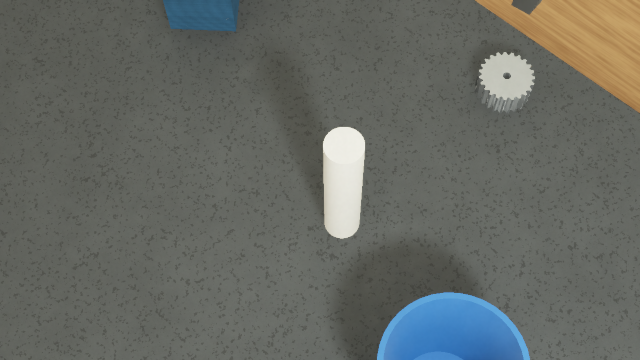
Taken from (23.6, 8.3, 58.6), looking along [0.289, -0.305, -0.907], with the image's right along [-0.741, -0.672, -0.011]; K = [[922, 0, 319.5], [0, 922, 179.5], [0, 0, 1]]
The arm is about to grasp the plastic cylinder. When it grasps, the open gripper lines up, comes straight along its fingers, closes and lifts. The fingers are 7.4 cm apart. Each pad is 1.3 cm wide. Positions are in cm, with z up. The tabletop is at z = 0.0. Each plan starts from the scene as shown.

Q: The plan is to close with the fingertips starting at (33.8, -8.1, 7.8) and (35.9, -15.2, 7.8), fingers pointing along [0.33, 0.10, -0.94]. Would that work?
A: No.

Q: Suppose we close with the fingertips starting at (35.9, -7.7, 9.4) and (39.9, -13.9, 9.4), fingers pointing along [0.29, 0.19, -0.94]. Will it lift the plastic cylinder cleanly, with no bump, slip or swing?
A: No.

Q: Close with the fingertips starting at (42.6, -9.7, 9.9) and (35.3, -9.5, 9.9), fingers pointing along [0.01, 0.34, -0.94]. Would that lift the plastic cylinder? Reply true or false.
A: true

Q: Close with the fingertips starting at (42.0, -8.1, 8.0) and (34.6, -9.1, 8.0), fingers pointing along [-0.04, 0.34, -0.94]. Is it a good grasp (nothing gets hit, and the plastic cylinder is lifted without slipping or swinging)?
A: Yes

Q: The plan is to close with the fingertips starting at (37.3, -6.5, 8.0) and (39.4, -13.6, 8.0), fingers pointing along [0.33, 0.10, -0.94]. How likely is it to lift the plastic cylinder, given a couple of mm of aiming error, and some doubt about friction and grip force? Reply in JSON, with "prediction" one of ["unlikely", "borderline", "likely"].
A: {"prediction": "likely"}
